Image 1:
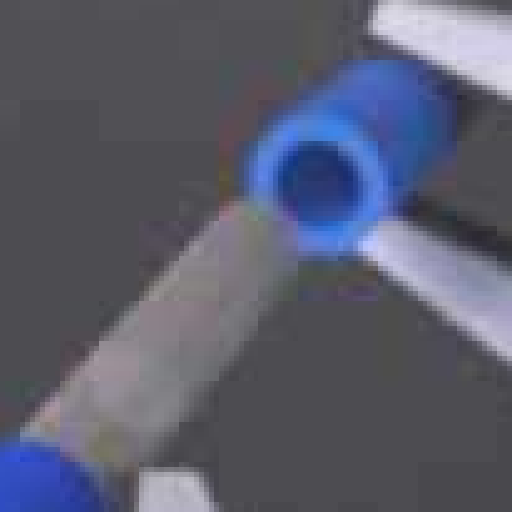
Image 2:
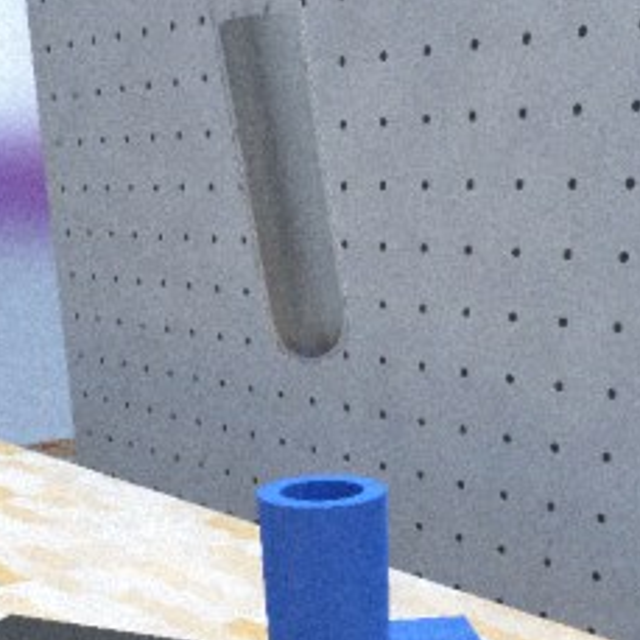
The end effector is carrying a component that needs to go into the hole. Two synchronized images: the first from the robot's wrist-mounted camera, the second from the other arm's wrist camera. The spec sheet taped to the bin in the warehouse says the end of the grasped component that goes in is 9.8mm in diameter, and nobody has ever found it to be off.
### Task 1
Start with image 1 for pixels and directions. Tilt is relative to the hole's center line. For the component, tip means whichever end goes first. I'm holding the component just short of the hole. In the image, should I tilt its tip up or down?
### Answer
Down
